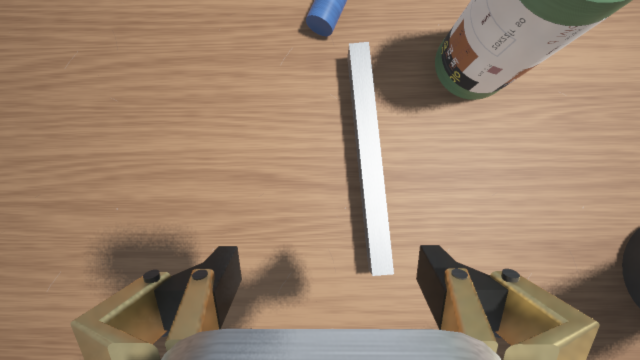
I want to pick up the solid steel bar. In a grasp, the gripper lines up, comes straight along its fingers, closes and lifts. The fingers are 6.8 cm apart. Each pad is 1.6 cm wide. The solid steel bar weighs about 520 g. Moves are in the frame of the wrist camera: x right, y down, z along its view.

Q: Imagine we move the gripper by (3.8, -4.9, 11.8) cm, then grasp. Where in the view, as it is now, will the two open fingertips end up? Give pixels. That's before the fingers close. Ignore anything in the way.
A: (328, 158) and (415, 157)

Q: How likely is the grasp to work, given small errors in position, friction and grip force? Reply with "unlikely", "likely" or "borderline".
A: likely

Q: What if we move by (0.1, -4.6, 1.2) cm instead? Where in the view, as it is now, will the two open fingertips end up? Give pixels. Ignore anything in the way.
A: (250, 147) and (411, 145)

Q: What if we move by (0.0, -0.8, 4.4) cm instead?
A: (262, 224) and (389, 223)

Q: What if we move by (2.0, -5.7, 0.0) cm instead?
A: (292, 115) and (471, 112)

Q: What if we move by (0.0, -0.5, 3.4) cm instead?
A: (257, 234) and (393, 233)

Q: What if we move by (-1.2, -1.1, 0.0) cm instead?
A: (209, 234) and (387, 233)

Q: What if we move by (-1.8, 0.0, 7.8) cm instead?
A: (246, 228) and (350, 228)

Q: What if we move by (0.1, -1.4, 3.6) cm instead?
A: (262, 216) and (396, 215)

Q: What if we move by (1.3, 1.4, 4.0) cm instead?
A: (286, 268) and (417, 267)
